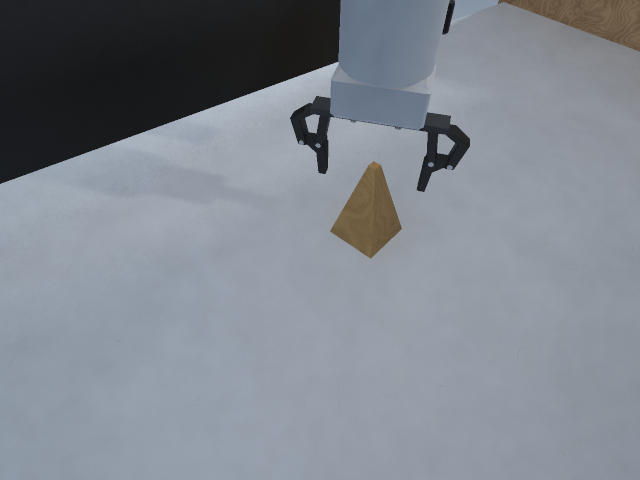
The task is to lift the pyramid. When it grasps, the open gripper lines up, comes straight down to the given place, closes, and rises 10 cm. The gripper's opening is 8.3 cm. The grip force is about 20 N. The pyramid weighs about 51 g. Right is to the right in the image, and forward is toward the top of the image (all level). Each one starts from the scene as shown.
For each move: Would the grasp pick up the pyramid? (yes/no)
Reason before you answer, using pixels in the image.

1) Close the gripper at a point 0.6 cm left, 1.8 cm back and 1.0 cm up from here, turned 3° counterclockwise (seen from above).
Open fingertips: [319, 176] and [415, 190]
Their height above the table: 7.0 cm
Way in: clear.
The fingers overlap it by 1.1 cm from their tips.
They meet a corner or a slope.
That's too steep for friction to hold.
Answer: no

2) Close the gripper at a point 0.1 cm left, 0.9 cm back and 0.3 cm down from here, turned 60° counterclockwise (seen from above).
Open fingertips: [339, 211] and [399, 167]
Their height above the table: 5.6 cm
Way in: clear.
The fingers overlap it by 2.6 cm from their tips.
Width at the pads: 2.1 cm
Once gripped, the pads press on it about 15° from head-on.
Weight: about 51 g
Center of mass: [368, 213], 0.1 cm horizontally from the middle of where it's gripped
The pads can hold that.
Answer: yes
